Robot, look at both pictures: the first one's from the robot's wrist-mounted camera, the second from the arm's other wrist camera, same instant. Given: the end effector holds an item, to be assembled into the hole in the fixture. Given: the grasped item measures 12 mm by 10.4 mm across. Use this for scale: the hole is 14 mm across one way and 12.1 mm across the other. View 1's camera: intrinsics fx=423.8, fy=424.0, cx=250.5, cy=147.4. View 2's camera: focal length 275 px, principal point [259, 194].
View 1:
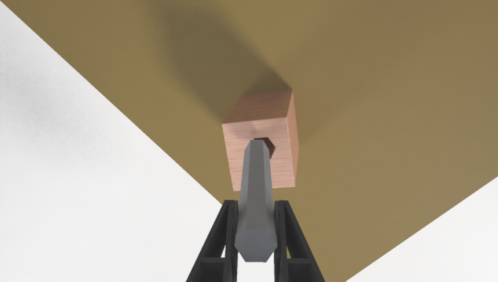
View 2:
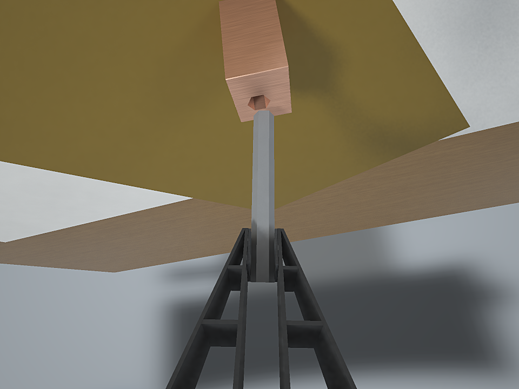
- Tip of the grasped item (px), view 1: [256, 149]
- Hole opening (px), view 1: [262, 148]
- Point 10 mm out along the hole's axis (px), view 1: [260, 155]
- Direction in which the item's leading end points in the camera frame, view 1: [0.02, -0.28, 0.96]
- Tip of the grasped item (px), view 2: [263, 115]
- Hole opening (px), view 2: [258, 102]
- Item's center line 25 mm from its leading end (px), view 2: [263, 154]
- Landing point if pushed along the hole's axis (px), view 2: [262, 105]
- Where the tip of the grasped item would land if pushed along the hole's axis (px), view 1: [258, 144]

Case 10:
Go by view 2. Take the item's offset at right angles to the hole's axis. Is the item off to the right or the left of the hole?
It's off to the right.

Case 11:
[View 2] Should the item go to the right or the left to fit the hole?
It should go to the left.

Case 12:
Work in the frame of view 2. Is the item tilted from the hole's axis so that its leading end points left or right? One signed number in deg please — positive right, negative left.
7

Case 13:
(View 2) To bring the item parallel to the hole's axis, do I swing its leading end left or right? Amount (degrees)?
7° left

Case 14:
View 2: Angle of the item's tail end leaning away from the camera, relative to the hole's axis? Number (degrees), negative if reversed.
4

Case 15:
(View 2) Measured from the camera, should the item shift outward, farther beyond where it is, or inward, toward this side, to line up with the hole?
Inward

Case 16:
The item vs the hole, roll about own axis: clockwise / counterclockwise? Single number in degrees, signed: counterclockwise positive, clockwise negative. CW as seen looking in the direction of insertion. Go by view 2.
-8

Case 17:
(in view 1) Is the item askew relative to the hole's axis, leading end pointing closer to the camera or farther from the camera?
Farther

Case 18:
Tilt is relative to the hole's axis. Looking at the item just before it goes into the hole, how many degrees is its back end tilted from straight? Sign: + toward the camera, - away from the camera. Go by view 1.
+6°
